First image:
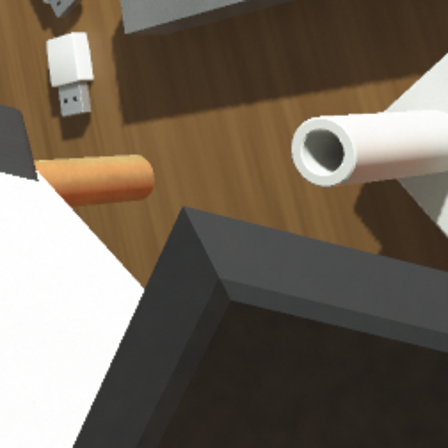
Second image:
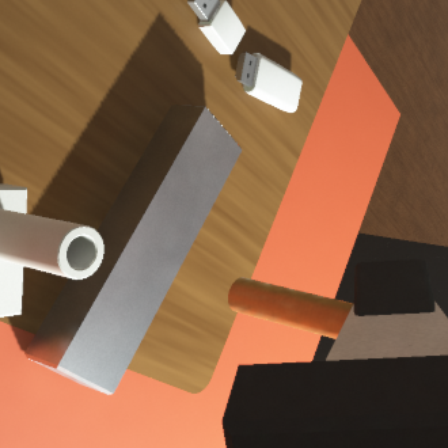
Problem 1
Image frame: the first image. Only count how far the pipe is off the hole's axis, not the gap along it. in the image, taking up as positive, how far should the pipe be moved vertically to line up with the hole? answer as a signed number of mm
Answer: +1.4 mm
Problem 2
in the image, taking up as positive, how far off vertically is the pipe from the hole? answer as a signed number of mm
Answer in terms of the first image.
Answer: -1.4 mm
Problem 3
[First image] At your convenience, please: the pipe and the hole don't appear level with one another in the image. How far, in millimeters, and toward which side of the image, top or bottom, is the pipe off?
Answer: Toward the bottom, 1.4 mm
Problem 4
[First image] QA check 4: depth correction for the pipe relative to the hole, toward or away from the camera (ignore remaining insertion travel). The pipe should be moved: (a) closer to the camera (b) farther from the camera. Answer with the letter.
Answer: b
